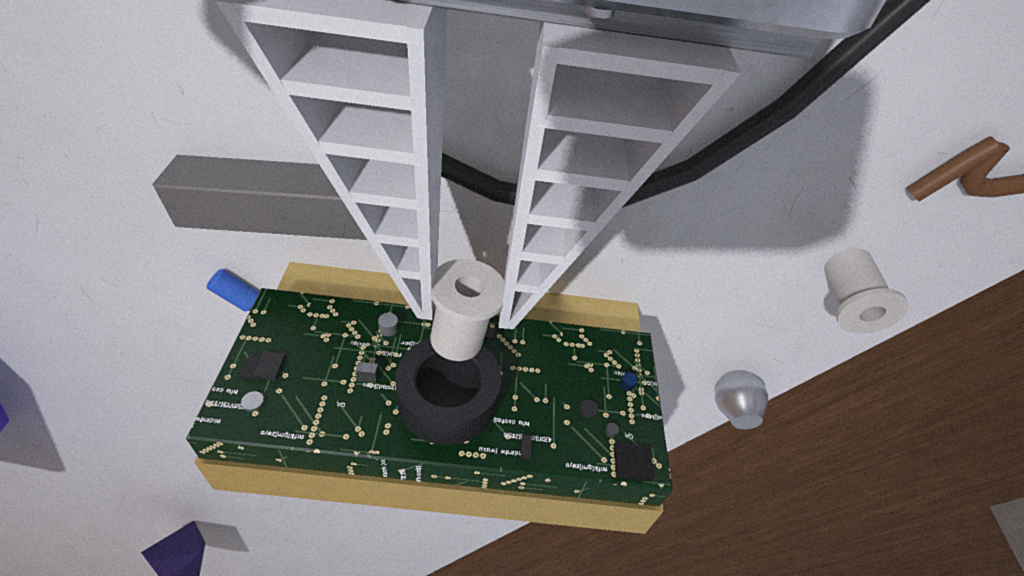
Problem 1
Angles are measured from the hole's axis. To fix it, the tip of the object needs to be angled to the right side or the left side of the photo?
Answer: It needs to be angled to the right side.
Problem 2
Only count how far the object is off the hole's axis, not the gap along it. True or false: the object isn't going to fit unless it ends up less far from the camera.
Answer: True
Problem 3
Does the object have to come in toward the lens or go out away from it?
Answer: in
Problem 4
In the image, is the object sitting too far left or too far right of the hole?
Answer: Right
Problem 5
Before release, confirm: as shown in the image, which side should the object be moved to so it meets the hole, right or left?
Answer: Left
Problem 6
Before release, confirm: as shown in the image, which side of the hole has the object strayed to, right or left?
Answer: Right
